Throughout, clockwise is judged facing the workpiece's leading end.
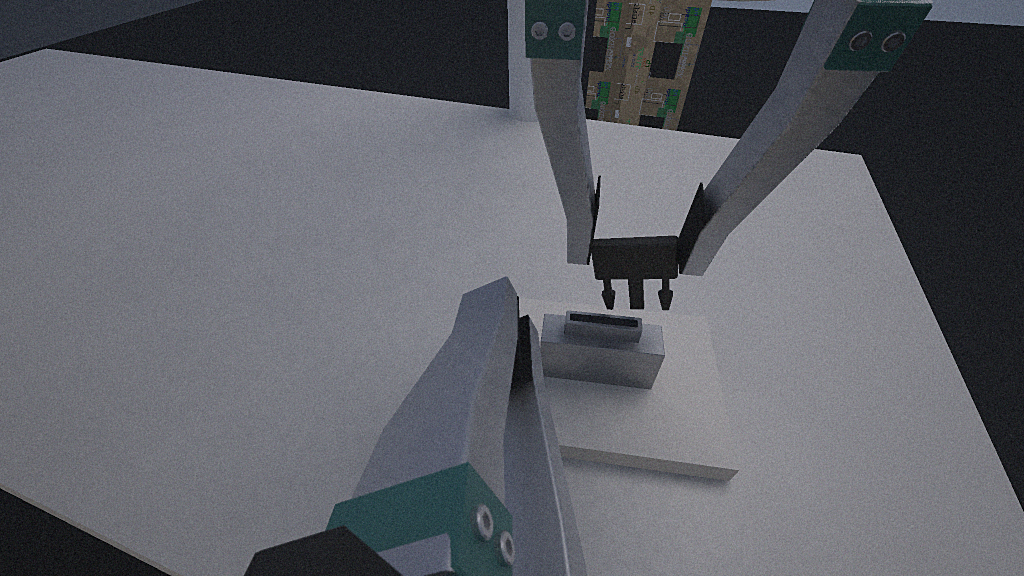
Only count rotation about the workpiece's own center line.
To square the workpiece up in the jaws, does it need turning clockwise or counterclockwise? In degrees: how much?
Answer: Clockwise, 4.2 degrees
